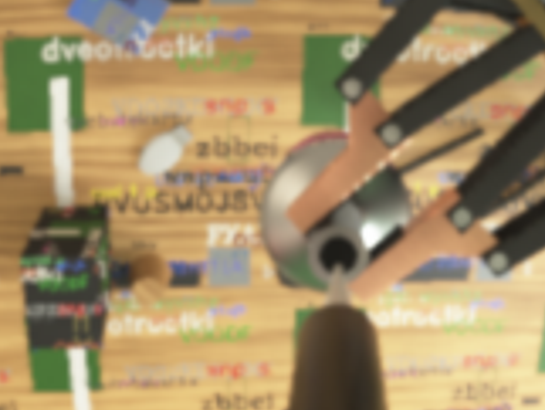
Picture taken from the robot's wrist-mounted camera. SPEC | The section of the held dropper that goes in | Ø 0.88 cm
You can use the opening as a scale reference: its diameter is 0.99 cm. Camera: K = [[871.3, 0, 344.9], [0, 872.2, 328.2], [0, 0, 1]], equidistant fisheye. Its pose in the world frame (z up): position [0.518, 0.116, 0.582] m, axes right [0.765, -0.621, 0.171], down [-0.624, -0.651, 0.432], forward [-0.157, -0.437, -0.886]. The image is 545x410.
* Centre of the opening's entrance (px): (338, 255)
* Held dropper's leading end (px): (338, 268)
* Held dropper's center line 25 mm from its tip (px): (338, 296)
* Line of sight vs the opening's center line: 11°
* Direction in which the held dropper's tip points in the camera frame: [-0.01, -0.30, 0.95]
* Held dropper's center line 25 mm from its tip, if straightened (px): (339, 292)
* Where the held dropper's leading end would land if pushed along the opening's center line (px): (337, 259)
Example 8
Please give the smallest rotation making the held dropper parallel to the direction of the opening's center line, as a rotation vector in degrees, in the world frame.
[-1, 2, 0]
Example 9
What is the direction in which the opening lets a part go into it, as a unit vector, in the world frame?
[0.00, -0.24, -0.97]
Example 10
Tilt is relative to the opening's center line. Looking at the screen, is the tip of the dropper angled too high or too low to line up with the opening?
Too high
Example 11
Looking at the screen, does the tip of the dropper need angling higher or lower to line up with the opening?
Lower
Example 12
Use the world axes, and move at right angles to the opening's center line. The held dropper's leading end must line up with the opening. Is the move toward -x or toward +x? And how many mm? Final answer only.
0.7 mm +x
